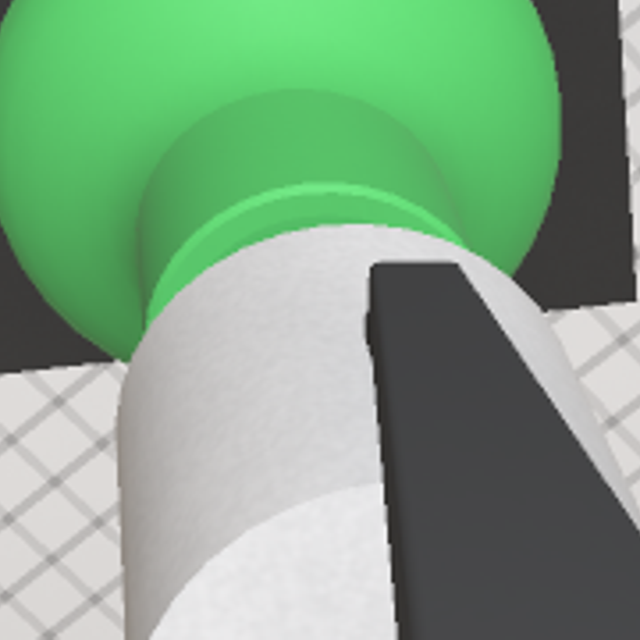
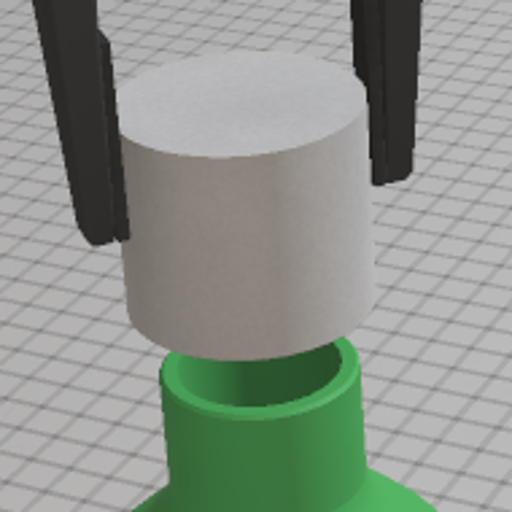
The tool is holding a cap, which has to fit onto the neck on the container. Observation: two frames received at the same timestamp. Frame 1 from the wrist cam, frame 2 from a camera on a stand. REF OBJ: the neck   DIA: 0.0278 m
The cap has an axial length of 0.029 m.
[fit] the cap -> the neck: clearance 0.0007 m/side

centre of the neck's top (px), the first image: x=321, y=346
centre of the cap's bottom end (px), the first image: x=345, y=430
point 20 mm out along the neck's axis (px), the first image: x=360, y=508
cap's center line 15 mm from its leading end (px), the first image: x=379, y=566
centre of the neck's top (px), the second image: x=259, y=364
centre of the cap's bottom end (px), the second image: x=251, y=299
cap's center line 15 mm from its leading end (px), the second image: x=244, y=200
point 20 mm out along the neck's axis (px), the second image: x=249, y=234
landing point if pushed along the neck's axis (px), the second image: x=257, y=366
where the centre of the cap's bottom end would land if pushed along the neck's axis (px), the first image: x=326, y=351
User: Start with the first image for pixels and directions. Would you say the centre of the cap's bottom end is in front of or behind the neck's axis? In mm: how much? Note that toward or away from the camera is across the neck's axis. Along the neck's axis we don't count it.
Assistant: 1 mm behind
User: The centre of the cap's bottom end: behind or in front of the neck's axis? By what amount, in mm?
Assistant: 1 mm behind
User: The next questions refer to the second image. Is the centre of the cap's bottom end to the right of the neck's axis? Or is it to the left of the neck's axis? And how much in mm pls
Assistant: 0 mm
